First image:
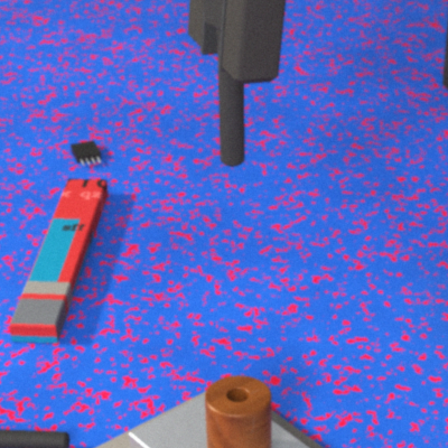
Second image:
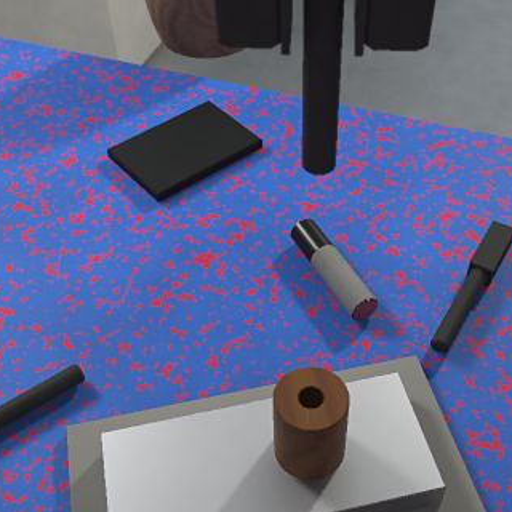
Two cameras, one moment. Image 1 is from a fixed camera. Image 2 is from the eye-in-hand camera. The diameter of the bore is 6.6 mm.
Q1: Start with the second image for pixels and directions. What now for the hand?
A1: It's lined up and straight, so push it straight in.
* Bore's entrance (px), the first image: [238, 394]
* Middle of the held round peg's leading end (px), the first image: [232, 162]
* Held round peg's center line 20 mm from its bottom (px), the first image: [231, 89]
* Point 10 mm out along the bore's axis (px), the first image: [237, 367]
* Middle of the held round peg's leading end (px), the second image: [318, 167]
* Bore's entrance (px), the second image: [311, 397]
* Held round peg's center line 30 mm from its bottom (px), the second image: [323, 19]
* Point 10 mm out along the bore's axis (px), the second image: [311, 374]
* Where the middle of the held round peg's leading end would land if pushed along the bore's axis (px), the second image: [311, 397]
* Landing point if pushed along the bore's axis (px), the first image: [238, 394]
